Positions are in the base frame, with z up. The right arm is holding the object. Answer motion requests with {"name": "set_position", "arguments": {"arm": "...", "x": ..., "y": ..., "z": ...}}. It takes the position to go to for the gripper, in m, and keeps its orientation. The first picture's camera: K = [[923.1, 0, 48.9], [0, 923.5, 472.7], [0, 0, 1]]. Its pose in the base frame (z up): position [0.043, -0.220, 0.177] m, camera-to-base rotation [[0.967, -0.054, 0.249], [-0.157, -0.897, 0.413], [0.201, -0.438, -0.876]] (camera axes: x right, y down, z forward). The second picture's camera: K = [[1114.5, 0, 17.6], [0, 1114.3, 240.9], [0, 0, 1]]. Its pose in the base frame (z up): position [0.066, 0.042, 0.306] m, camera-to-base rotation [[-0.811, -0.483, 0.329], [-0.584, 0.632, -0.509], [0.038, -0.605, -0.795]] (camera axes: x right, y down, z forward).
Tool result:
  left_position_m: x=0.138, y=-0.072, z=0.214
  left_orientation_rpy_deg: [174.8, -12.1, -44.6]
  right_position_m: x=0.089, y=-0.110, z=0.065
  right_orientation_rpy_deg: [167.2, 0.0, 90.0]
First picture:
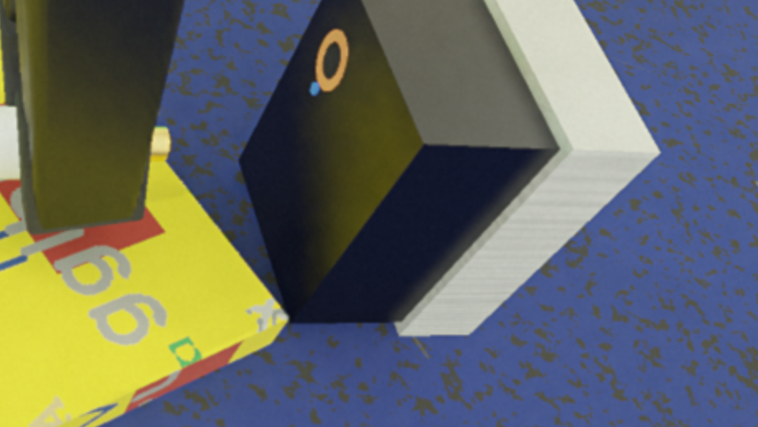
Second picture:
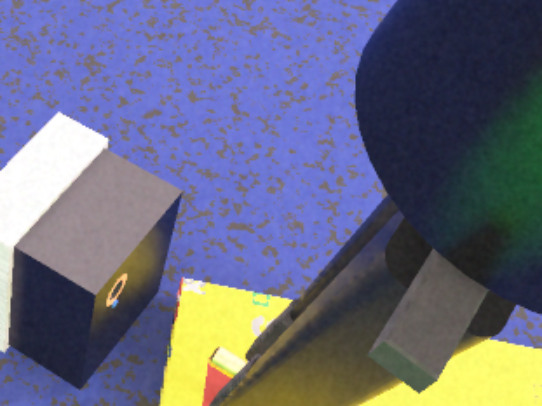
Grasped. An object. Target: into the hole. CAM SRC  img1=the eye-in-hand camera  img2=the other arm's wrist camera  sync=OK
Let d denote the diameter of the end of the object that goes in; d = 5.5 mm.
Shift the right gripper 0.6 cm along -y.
{"name": "set_position", "arguments": {"arm": "right", "x": 0.089, "y": -0.116, "z": 0.065}}
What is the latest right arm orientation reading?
[167.2, 0.0, 90.0]
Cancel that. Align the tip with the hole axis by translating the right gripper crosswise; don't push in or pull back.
{"name": "set_position", "arguments": {"arm": "right", "x": 0.089, "y": -0.103, "z": 0.078}}
